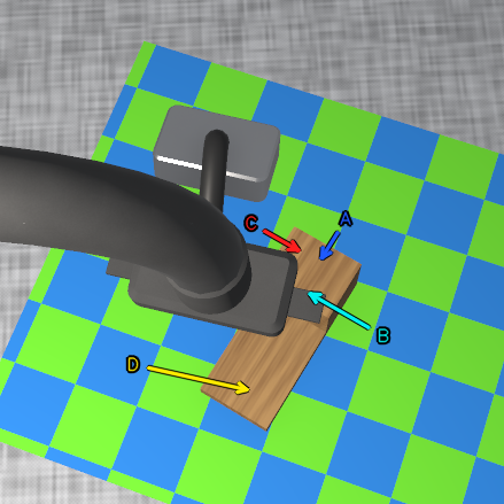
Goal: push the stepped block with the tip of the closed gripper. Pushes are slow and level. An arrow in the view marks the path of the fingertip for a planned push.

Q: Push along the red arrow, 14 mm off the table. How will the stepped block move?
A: It slides, and turns clockwise by about 20° (seen from above).
